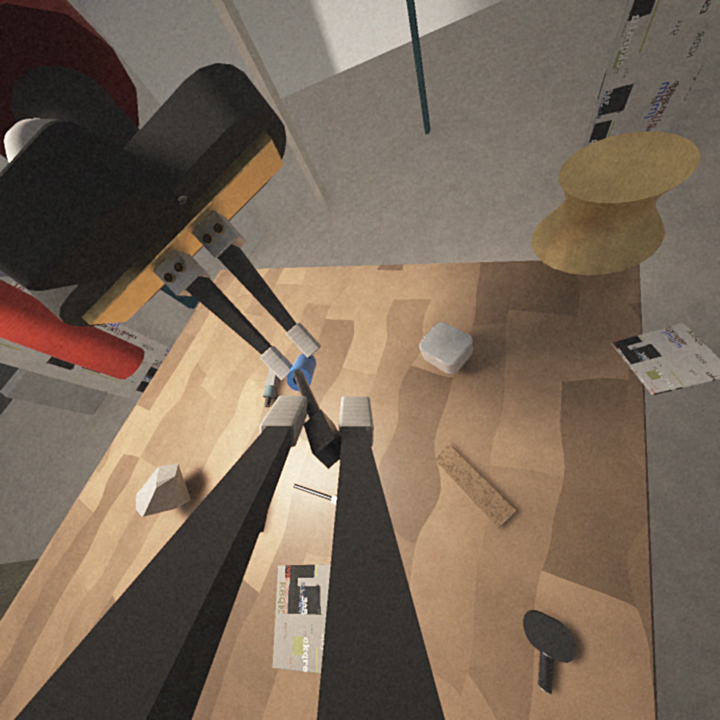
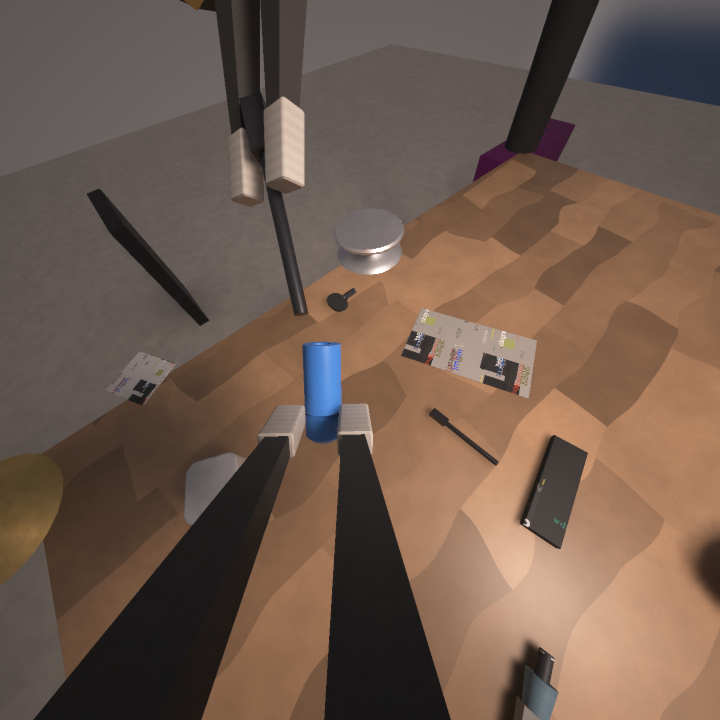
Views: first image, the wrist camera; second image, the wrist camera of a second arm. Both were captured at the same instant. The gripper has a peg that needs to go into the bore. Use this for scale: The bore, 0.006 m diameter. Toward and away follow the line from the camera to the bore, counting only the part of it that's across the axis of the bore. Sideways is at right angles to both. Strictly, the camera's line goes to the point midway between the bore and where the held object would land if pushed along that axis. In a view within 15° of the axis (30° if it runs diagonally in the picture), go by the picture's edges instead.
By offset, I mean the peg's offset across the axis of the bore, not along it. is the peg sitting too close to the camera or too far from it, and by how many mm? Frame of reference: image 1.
too close to the camera, 6.8 mm
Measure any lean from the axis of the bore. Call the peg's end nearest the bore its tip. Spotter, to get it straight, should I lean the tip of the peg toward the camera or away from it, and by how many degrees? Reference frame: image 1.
Toward the camera, 7.1°
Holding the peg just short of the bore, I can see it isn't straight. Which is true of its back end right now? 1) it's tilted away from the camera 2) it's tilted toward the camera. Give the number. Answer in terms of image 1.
2
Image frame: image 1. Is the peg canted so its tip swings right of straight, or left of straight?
Left
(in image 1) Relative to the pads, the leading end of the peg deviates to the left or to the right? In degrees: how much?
left, 18.7°
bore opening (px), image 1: x=299, y=380
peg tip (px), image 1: x=298, y=373
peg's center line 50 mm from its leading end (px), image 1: x=318, y=422
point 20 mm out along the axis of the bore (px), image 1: x=292, y=395
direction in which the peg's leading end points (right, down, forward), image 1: [-0.34, -0.25, 0.91]
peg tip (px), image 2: x=301, y=314
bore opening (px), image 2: x=321, y=343
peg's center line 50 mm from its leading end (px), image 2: x=266, y=156
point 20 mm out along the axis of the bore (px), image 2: x=319, y=282
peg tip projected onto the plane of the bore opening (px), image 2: x=302, y=345
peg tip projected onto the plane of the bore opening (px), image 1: x=301, y=367
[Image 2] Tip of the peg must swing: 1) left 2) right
1
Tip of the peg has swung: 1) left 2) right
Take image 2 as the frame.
2
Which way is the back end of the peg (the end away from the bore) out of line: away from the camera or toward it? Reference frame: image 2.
Away from the camera
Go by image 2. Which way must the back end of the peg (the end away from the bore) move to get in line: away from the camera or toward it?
Toward it
